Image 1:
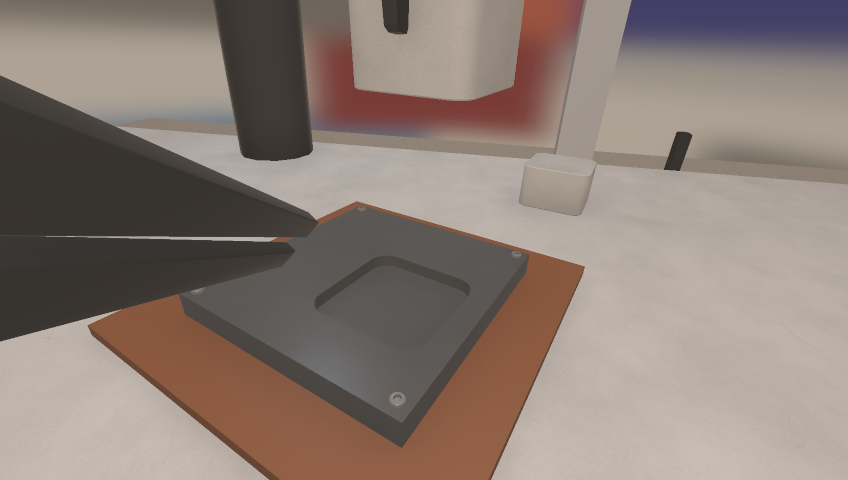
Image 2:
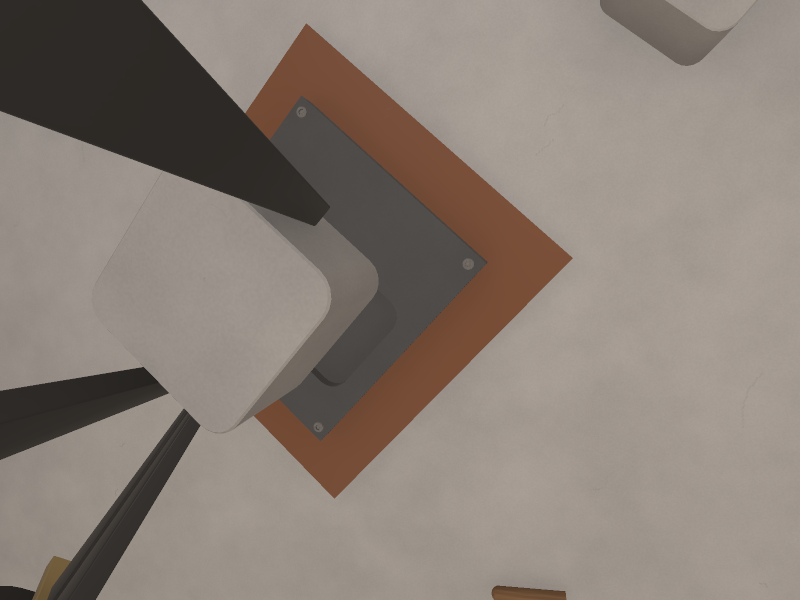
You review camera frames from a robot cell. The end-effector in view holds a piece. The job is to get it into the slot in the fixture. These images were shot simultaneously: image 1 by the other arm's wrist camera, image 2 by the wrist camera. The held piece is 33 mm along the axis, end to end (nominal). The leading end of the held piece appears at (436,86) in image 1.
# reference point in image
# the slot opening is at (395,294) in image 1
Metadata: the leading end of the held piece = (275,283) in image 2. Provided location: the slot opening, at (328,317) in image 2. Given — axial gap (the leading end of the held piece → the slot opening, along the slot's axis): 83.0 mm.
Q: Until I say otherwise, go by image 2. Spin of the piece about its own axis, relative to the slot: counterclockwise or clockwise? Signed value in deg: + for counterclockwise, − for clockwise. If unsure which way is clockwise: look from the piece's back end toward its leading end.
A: 1

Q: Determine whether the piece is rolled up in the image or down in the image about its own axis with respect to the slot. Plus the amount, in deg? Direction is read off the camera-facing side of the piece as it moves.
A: up, 1°

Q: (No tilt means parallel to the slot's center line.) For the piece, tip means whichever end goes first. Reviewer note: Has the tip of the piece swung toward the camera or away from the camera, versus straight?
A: The tip has swung 2° toward the camera.

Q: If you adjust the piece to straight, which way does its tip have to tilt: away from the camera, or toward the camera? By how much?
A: Away from the camera, 2 degrees

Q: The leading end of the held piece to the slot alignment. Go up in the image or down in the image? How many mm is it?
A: down, 16.9 mm

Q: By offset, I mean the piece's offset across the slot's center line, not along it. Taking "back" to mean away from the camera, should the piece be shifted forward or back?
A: back
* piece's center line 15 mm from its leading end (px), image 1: (438,44)
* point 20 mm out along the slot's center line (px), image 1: (395,255)
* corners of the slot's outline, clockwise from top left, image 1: (304,304), (382,252), (477,285), (414,357)
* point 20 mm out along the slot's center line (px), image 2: (310,323)
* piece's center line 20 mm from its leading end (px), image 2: (234,292)
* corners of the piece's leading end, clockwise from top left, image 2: (262,163), (387,278), (287,396), (178,288)
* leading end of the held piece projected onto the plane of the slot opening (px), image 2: (365,269)
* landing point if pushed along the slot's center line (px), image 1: (428,264)
